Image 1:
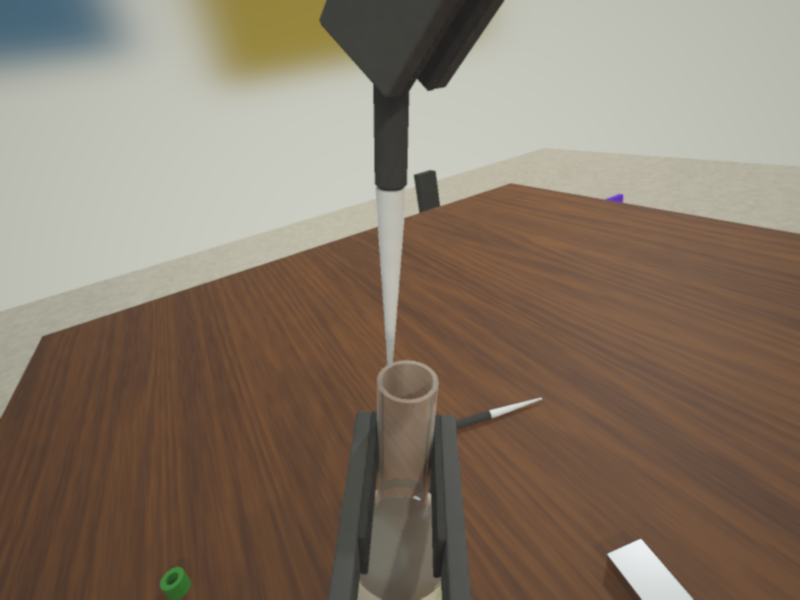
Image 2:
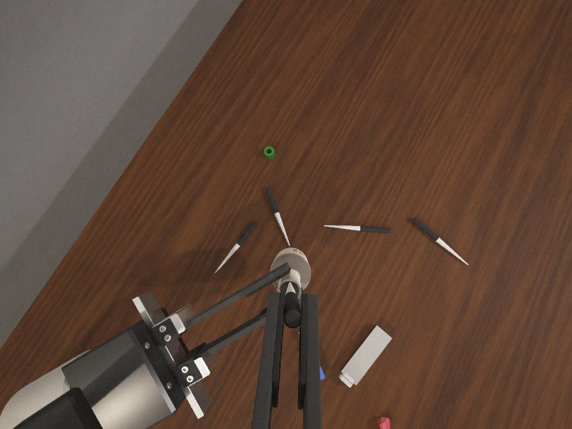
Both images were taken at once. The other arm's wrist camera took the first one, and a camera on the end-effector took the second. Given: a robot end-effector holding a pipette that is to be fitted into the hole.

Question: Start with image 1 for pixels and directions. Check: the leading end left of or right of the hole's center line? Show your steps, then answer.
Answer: Leading end at x=390, y=365, hole at x=407, y=380
Gap along the axis ≈ 2.0 mm
Pushed straight in, it lands at x=389, y=371
Its miss has a component of 18.0 px left
Scale that way ≈ 3.49 px/mm
Offset = 18.0 / 3.49 = 5.2 mm
Answer: left

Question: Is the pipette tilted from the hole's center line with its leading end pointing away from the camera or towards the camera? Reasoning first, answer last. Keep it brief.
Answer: Leading end at x=390, y=365
50 mm back along its center line: x=390, y=194
If it were straight, that would be at x=392, y=196
The difference has a component of 2.5 px away from the camera
At about 1.42 px/mm, that's 2.5 / 1.42 = 1.8 mm
Its tail end leans asin(1.8 / 50) = 2° that way, so its leading end points towards the camera
Answer: towards

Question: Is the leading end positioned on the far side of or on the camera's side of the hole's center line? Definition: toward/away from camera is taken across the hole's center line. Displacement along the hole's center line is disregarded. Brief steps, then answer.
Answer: Image 1: leading end at x=390, y=365, hole at x=407, y=380
Image 2: leading end at x=289, y=283, hole at x=289, y=291
Let g be the gap along the axis, d the offset away from image 1's camera, and s the offset to the right in image 1
s ≈ -5.1 mm
In image 1 it looks 3.9 mm out along the axis: 0.74 g + 0.68 d + 0.02 s = 3.9
In image 2 it looks 0.1 mm across the axis (right is positive): 0.82 d + 0.58 s = 0.1
Solving: g = 2.0 mm, d = 3.7 mm
Answer: far side

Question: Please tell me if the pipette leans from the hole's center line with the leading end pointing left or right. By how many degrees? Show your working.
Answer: Leading end at x=390, y=365
50 mm back along its center line: x=390, y=194
If it were straight, that would be at x=392, y=196
The difference has a component of 2.0 px left
At about 4.39 px/mm, that's 2.0 / 4.39 = 0.5 mm
Its tail end leans asin(0.5 / 50) = 1° that way, so its leading end points right
Answer: right, 1°
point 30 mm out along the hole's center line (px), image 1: x=411, y=289
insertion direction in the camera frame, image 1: [-0.02, 0.85, 0.53]
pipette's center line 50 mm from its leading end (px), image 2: x=291, y=297
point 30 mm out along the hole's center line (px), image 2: x=288, y=301
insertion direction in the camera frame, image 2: [0.02, 0.04, 1.00]
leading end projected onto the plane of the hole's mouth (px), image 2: x=289, y=282

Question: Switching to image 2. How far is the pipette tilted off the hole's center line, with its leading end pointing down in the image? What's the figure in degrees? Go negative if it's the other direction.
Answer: +1
